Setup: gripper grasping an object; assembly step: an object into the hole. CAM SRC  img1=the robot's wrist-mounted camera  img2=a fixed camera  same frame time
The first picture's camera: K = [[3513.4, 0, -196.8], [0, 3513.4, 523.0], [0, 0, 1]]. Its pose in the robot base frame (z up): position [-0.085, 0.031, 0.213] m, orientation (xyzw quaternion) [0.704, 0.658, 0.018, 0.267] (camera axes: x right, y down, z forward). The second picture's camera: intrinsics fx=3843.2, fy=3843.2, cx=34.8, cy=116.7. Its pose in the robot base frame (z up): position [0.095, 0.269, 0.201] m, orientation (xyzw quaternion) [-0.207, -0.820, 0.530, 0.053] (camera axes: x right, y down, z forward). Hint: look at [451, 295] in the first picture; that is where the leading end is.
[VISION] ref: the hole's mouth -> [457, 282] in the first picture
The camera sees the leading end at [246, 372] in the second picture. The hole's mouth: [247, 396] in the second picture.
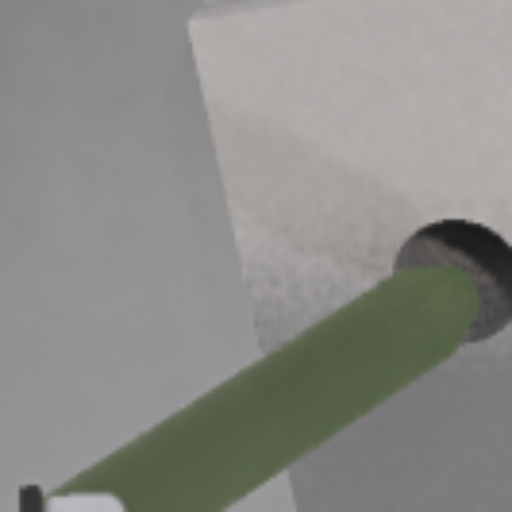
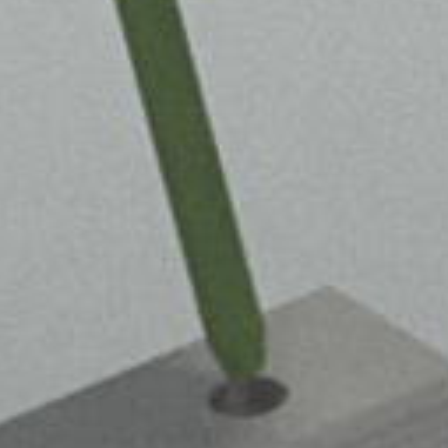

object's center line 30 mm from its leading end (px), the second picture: [158, 46]
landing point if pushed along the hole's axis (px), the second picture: [249, 397]
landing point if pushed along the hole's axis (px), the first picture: [458, 280]
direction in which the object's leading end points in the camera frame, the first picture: [0.63, -0.37, 0.68]
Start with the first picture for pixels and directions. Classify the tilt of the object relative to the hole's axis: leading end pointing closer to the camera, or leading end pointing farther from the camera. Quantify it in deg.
closer, 10 degrees
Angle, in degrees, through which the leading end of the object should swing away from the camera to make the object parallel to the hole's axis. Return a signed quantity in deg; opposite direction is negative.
10
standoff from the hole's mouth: 2.5 mm
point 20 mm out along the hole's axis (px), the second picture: [222, 197]
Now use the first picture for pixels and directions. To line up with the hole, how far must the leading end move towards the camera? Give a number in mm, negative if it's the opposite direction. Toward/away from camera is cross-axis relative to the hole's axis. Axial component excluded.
-0.1
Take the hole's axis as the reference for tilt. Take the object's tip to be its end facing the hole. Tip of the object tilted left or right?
Right
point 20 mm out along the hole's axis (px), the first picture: [391, 417]
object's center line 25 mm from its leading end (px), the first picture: [198, 461]
